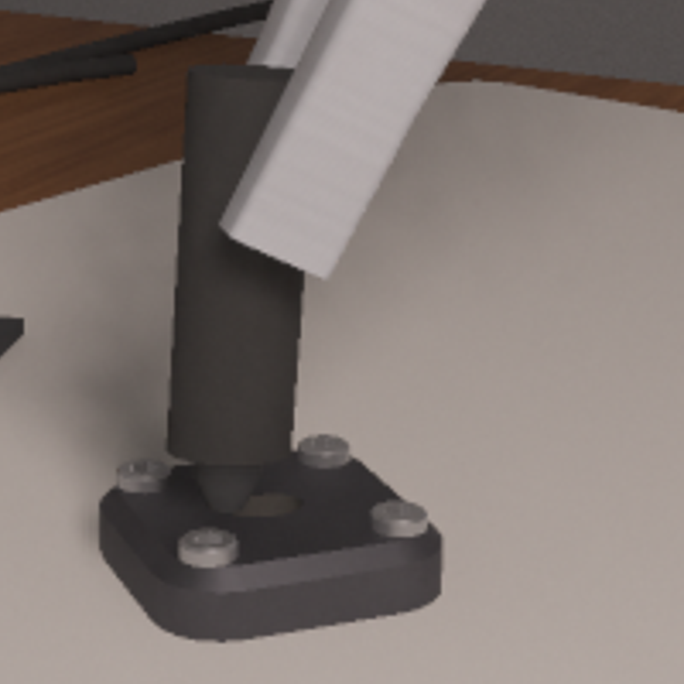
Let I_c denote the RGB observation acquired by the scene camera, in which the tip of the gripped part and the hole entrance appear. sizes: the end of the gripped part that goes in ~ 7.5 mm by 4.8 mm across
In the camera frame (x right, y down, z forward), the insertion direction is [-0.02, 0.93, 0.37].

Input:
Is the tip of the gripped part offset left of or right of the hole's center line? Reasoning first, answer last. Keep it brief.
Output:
Tip at x=225, y=508, hole at x=265, y=505
Gap along the axis ≈ 0.3 mm
Pushed straight in, it lands at x=225, y=510
Its miss has a component of 39.9 px left
Scale that way ≈ 9.33 px/mm
Offset = 39.9 / 9.33 = 4.3 mm
=> Left

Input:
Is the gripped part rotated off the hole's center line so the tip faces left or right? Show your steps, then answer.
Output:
Tip at x=225, y=508
30 mm back along its center line: x=243, y=234
If it were straight, that would be at x=225, y=237
The difference has a component of 17.7 px right
At about 9.78 px/mm, that's 17.7 / 9.78 = 1.8 mm
Its rear end leans asin(1.8 / 30) = 3° that way, so its tip points left
=> Left

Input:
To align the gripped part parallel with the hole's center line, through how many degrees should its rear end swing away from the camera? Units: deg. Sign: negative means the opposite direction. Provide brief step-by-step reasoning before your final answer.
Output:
Tip at x=225, y=508
30 mm back along its center line: x=243, y=234
If it were straight, that would be at x=225, y=237
The difference has a component of 3.9 px away from the camera
At about 2.72 px/mm, that's 3.9 / 2.72 = 1.4 mm
Its rear end leans asin(1.4 / 30) = 3° that way, so its tip points towards the camera
=> -3

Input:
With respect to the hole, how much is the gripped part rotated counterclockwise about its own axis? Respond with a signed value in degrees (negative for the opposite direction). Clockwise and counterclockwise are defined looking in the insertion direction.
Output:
-9

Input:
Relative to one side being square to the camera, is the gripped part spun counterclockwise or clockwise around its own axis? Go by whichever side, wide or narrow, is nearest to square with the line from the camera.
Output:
Counterclockwise

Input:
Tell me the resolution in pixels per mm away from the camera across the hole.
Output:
3.6

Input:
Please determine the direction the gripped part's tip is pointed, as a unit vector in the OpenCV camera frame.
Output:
[-0.08, 0.94, 0.32]

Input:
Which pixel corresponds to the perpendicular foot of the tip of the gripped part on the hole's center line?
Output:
x=265, y=503
